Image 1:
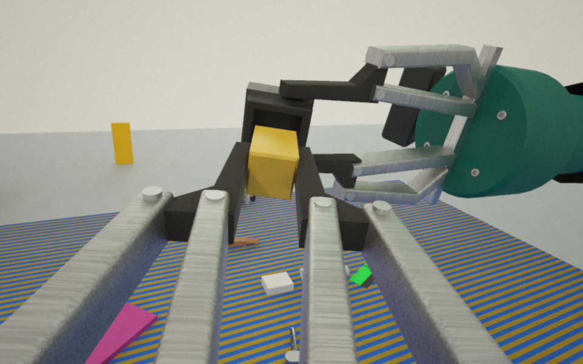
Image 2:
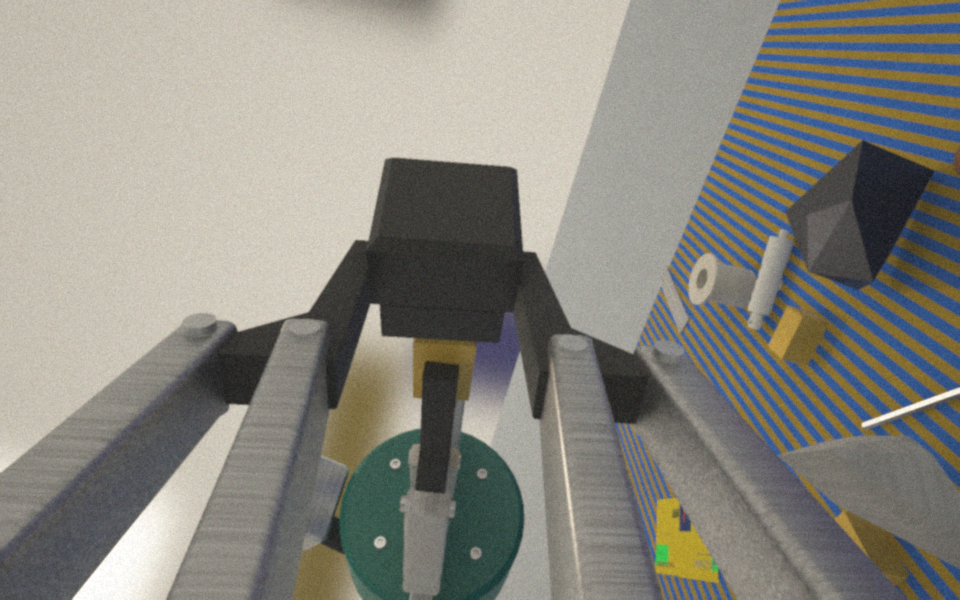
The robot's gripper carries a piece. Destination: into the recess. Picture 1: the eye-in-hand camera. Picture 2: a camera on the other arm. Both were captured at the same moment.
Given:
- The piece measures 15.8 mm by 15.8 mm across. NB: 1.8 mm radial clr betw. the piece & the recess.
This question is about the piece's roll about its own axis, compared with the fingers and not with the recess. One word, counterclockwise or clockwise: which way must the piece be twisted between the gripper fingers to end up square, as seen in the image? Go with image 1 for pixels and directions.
counterclockwise

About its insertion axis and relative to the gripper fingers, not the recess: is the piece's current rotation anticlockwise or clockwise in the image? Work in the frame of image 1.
clockwise

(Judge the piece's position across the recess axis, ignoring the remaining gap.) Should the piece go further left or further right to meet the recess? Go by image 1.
right

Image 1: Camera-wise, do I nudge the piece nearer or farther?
nearer

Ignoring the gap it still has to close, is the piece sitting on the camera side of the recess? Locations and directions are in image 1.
No

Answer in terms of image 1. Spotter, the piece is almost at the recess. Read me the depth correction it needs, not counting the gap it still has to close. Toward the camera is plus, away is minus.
+1.1 mm
